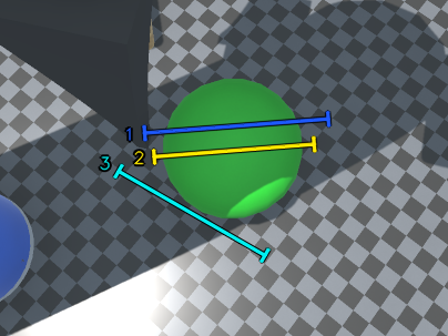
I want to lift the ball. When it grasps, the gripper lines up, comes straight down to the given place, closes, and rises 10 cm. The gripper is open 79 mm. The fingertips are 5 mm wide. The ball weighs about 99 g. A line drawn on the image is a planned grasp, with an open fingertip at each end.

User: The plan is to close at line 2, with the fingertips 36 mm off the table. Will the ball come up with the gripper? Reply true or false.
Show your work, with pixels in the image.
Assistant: Open fingertips: (154, 156) and (314, 144)
Way in: clear.
The fingers overlap it by 32 mm from their tips.
Width at the pads: 67 mm
Once gripped, the pads press on it about 10° from head-on.
Weight: about 99 g
Center of mass: (231, 150), 2 mm horizontally from the middle of where it's gripped
The pads can hold that.
Answer: true
